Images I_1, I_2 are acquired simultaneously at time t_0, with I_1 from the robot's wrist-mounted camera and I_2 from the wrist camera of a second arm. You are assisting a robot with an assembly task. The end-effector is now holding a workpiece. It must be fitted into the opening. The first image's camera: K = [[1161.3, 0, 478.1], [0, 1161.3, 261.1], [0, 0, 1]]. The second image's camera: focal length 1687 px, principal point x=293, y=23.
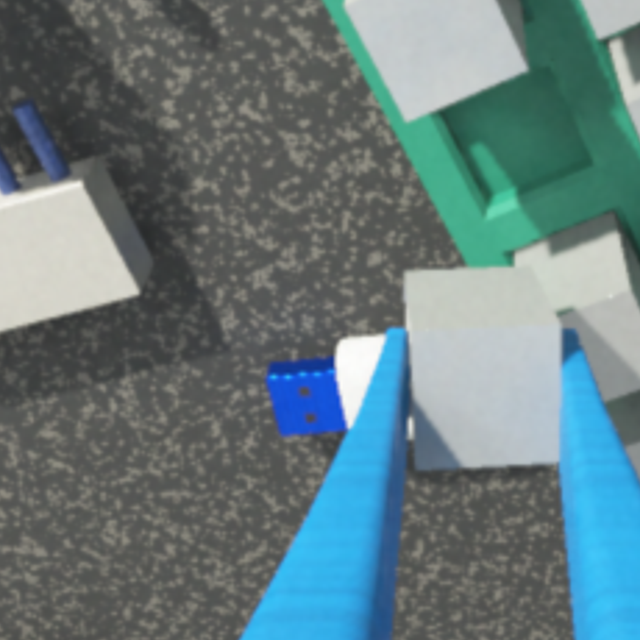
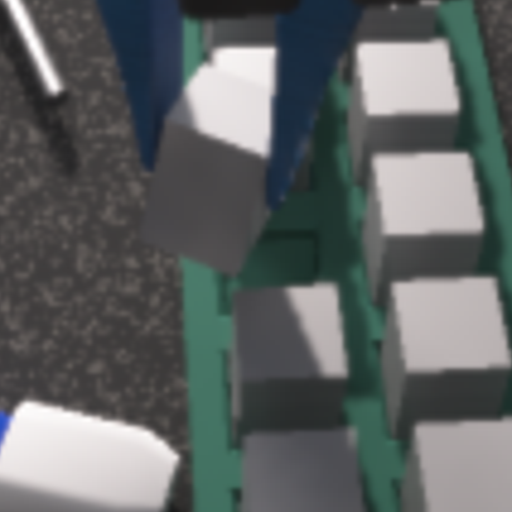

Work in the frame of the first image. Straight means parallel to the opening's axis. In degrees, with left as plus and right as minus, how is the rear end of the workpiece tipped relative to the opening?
-5°

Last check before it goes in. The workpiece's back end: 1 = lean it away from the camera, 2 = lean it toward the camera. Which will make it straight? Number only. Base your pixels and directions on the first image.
1

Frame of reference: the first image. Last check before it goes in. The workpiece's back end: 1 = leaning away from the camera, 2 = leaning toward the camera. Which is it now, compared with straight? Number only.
2

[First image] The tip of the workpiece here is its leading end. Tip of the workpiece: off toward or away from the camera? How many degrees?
Away, 16°

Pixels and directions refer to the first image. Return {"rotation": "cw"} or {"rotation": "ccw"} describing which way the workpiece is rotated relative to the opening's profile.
{"rotation": "cw"}

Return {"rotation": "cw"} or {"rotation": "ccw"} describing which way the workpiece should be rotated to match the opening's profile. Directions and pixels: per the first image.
{"rotation": "ccw"}

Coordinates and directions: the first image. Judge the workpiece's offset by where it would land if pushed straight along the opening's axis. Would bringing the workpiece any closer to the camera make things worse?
No

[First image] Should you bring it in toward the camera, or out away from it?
In toward the camera

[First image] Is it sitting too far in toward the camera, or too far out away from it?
Too far out away from it

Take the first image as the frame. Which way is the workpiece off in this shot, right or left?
It's off to the left.

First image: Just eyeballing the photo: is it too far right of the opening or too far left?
It's too far left.
